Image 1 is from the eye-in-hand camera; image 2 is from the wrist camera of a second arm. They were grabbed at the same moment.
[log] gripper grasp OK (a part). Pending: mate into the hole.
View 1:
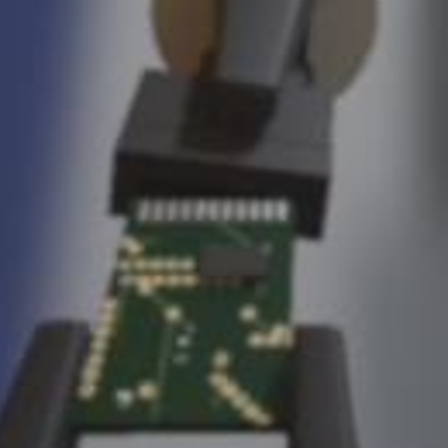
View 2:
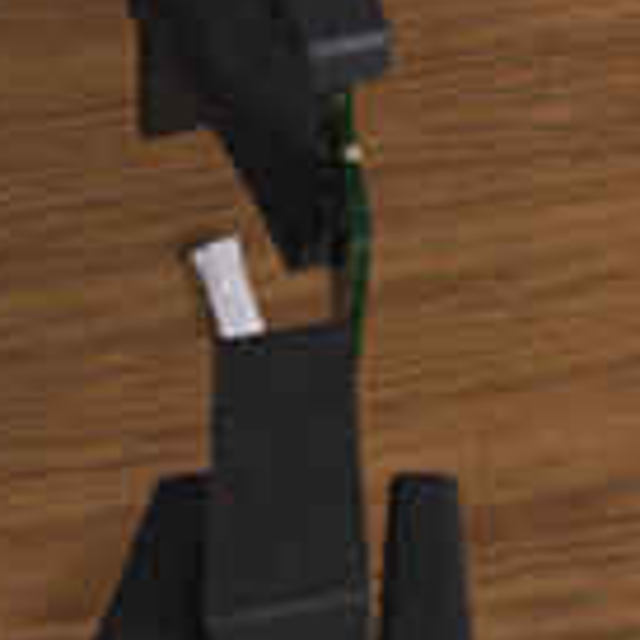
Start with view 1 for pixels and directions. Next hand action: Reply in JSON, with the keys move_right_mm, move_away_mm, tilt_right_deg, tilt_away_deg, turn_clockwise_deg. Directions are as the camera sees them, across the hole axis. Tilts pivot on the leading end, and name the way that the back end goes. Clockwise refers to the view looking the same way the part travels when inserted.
{"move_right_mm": 0.5, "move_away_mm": 6.1, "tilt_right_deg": -2, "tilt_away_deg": -1, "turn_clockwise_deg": 7}

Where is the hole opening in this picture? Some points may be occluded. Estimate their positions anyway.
x=218, y=196

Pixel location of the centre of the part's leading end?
x=213, y=205

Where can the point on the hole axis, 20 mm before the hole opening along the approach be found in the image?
x=200, y=293

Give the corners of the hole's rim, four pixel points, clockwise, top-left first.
x=140, y=179, x=298, y=198, x=296, y=212, x=139, y=193

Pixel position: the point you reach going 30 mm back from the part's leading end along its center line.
x=186, y=383

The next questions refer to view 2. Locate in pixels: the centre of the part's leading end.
x=353, y=350

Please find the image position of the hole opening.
x=296, y=450

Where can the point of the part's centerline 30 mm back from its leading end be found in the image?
x=334, y=131

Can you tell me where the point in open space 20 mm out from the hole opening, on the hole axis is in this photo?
x=292, y=276

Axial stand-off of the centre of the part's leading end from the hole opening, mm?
10 mm

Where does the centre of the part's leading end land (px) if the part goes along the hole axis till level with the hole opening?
x=360, y=440

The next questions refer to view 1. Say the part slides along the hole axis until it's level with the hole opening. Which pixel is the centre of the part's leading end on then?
x=222, y=162
